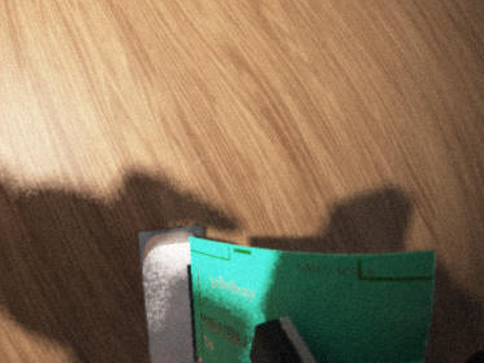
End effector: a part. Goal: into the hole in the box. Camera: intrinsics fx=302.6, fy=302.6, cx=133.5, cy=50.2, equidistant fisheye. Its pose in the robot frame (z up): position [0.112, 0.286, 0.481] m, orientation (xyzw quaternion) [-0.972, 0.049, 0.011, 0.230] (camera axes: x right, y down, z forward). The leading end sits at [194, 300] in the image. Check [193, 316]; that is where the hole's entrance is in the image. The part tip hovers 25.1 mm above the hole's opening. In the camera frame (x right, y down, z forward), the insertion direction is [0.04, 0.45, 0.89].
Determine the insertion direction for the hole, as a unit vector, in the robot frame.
[0.00, 0.00, -1.00]
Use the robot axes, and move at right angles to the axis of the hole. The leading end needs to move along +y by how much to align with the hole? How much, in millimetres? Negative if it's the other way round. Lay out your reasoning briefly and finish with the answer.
Move right ≈ -2.7 mm, along [0.97, 0.24, 0.00]
Move to the far side ≈ 18.8 mm, along [0.24, -0.97, 0.00]
y: -2.7 × 0.24 + 18.8 × -0.97 = -18.9 mm
=> -18.9
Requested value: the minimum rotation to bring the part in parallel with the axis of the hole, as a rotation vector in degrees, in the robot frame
[-2, -21, 0]
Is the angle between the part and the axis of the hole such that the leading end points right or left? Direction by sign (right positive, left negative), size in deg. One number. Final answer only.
-20
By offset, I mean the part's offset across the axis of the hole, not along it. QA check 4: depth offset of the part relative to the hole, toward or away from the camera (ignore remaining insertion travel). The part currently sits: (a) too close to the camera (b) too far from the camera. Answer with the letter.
a
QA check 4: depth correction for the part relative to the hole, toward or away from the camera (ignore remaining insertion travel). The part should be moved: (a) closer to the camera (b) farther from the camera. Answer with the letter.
b
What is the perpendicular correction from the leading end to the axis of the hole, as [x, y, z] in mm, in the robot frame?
[1.9, -18.9, 0.0]
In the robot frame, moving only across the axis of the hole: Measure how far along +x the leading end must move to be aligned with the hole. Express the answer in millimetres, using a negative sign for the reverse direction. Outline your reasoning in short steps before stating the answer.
Move right ≈ -2.7 mm, along [0.97, 0.24, 0.00]
Move to the far side ≈ 18.8 mm, along [0.24, -0.97, 0.00]
x: -2.7 × 0.97 + 18.8 × 0.24 = 1.9 mm
=> +1.9
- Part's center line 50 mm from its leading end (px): [290, 342]
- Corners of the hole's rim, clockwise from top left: [187, 265], [193, 264], [199, 361], [193, 362]
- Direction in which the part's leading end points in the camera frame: [-0.32, 0.43, 0.85]
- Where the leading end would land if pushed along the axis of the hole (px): [186, 282]
